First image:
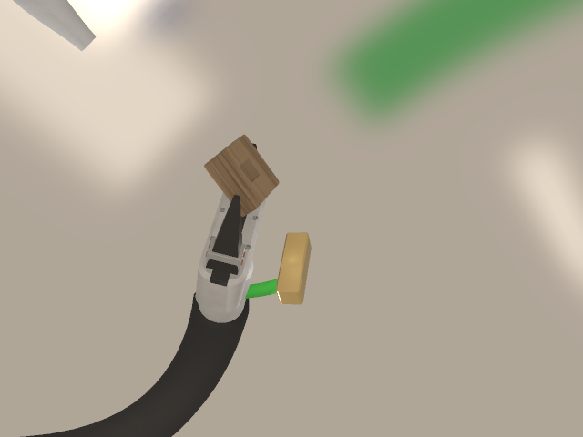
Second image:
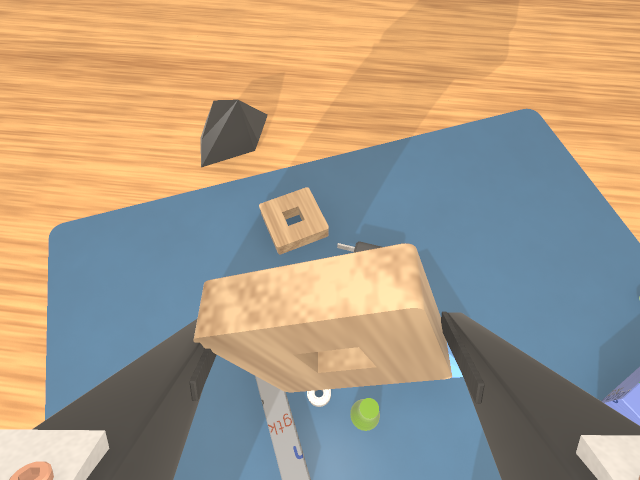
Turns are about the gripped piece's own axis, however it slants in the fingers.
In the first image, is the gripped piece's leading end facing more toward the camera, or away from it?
Toward
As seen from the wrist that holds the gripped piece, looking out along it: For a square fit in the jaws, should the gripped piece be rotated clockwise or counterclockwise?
Clockwise
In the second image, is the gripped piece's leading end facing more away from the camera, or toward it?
Away
